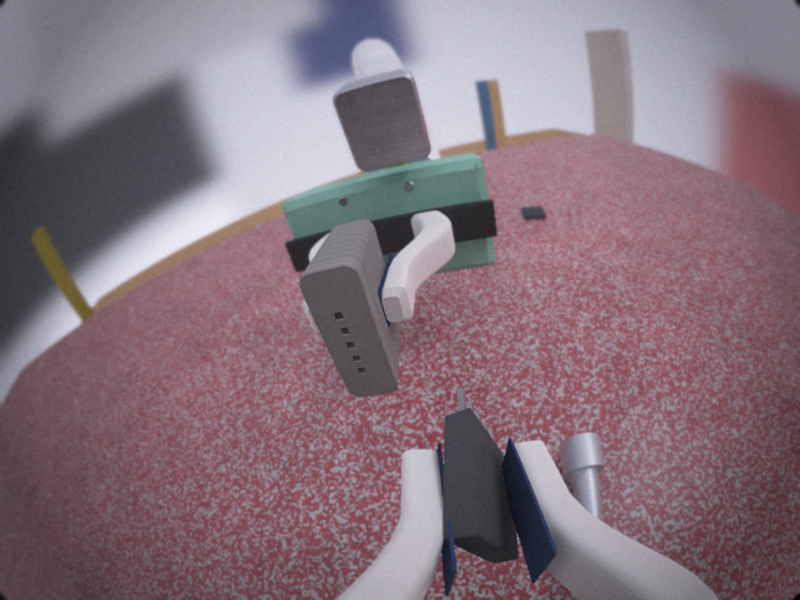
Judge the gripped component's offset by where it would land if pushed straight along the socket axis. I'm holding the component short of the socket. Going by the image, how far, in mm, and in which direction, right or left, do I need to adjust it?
34 mm, left
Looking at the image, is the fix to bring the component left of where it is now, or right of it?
The fix is to bring it left.
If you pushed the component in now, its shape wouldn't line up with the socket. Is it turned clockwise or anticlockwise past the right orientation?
It's turned anticlockwise past it.
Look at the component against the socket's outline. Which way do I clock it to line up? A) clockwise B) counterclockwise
A
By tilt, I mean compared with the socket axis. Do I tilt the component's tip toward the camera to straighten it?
Yes.
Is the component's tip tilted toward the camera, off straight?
No.
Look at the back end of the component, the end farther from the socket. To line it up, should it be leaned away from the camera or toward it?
Away
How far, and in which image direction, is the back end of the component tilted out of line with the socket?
5.1° to the left
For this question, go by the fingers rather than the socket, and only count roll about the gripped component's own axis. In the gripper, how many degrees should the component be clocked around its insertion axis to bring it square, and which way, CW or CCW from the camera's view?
31.0° CW
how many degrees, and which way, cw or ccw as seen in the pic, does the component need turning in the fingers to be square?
31.0° cw
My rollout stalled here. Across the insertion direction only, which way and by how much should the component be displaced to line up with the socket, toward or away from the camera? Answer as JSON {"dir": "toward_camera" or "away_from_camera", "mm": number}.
{"dir": "toward_camera", "mm": 9}
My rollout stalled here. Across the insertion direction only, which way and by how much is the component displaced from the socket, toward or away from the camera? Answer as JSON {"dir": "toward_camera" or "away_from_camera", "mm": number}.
{"dir": "away_from_camera", "mm": 9}
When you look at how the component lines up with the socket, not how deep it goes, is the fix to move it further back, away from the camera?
No
